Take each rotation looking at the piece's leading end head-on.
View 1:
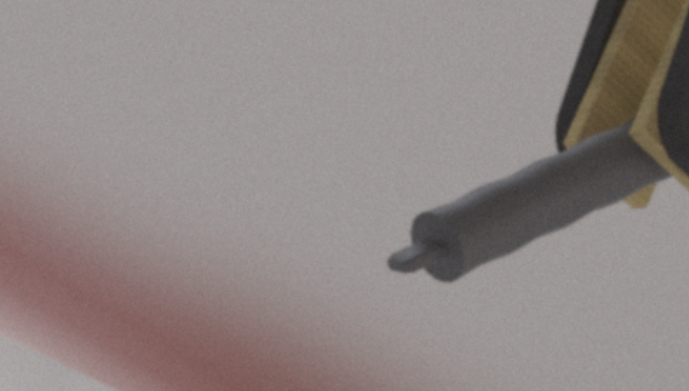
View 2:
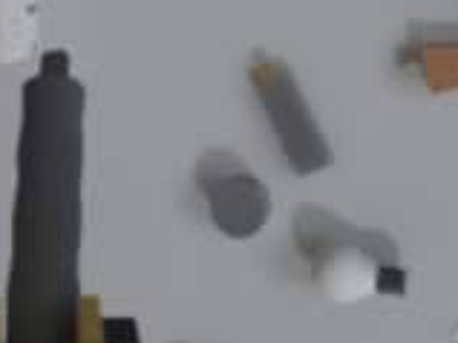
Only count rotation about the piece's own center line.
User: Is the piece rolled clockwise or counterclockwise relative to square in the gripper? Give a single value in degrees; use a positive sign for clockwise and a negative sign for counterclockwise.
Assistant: 12
